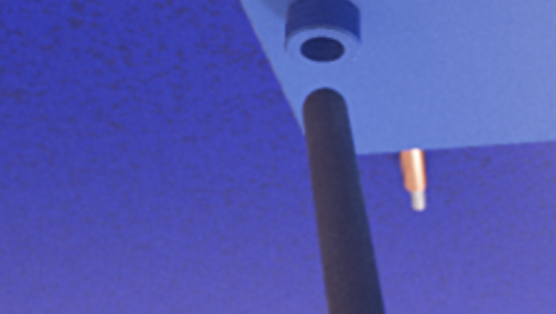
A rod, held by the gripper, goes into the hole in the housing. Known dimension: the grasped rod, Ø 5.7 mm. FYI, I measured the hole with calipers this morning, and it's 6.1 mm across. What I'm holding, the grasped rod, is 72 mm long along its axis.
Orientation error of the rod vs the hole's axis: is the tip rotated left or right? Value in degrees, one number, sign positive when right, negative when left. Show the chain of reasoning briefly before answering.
Tip at (322, 92)
20 mm back along its center line: (344, 237)
If it were straight, that would be at (316, 249)
The difference has a component of 27.2 px right
At about 9.24 px/mm, that's 27.2 / 9.24 = 2.9 mm
Its rear end leans asin(2.9 / 20) = 8° that way, so its tip points left
Answer: -8

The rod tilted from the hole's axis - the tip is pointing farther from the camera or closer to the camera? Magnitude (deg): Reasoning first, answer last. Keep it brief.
If it were straight, the rod would be seen about 59° from end-on
It's seen about 51° from end-on
Its rear end leans 59 - 51 = 8° closer to the camera, so its tip points farther from the camera
Answer: 8 degrees farther

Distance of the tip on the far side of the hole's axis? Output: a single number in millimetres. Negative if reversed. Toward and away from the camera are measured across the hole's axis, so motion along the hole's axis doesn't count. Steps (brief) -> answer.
Tip at (322, 92), hole at (322, 49)
Gap along the axis ≈ 7.3 mm
Pushed straight in, it lands at (323, 45)
Its miss has a component of 4.3 px closer to the camera
Scale that way ≈ 4.29 px/mm
Offset = 4.3 / 4.29 = 1.0 mm
Answer: -1.0

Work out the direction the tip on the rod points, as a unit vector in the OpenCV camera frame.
[-0.15, -0.72, 0.68]

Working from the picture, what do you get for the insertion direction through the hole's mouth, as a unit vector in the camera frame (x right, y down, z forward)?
[0.00, -0.81, 0.59]

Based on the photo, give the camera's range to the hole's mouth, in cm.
9.6 cm
